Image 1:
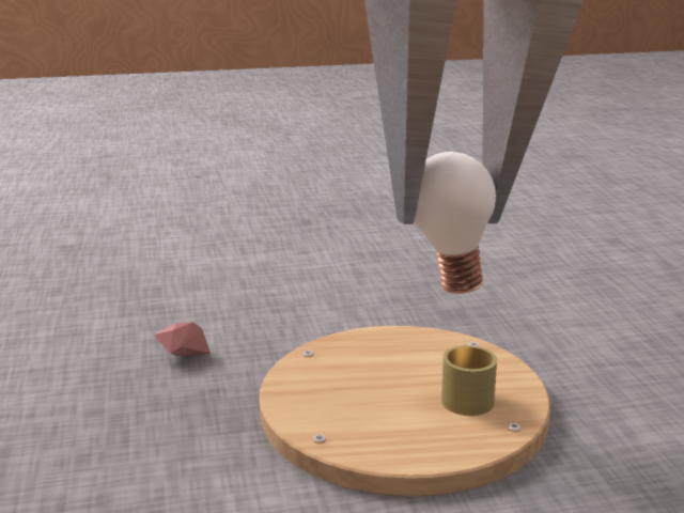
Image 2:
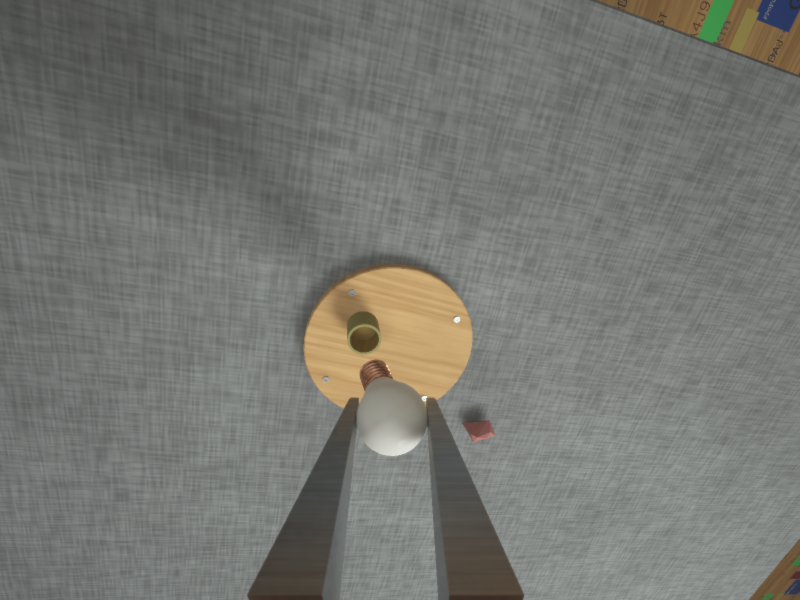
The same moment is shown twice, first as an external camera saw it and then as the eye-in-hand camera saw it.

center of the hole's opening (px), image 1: (470, 357)
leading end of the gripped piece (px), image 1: (462, 285)
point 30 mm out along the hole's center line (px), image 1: (474, 275)
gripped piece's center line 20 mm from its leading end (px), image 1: (454, 228)
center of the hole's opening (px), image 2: (364, 339)
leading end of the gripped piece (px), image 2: (373, 371)
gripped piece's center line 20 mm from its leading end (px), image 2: (384, 399)
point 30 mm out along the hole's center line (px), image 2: (368, 371)
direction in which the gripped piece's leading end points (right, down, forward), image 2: [-0.30, -0.42, 0.86]
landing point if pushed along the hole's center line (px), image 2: (369, 344)
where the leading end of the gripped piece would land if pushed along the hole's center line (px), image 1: (458, 355)
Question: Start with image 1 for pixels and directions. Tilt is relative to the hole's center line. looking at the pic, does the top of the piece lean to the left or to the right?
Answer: left
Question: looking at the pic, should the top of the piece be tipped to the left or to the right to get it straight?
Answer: right
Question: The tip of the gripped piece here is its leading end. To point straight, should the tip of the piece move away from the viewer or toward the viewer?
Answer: toward
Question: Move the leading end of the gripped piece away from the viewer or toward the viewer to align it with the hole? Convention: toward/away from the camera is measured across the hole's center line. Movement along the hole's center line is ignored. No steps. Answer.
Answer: toward
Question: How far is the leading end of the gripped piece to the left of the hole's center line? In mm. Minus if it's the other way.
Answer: 3.8
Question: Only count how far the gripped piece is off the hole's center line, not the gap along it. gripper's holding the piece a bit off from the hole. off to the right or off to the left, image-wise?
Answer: to the left
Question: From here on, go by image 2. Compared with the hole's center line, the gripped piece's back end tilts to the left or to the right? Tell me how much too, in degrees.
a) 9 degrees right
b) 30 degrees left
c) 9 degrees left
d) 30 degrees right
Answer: a
